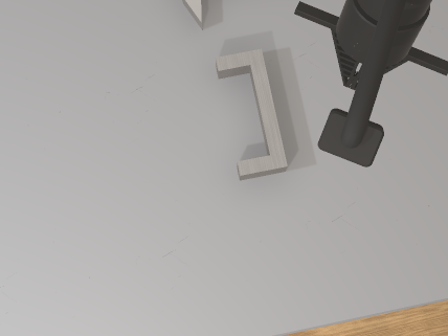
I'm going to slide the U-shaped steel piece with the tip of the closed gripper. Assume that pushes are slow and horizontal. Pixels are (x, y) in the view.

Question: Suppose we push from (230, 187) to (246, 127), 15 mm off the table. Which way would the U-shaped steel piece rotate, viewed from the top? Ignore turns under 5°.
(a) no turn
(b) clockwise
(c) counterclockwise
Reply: a
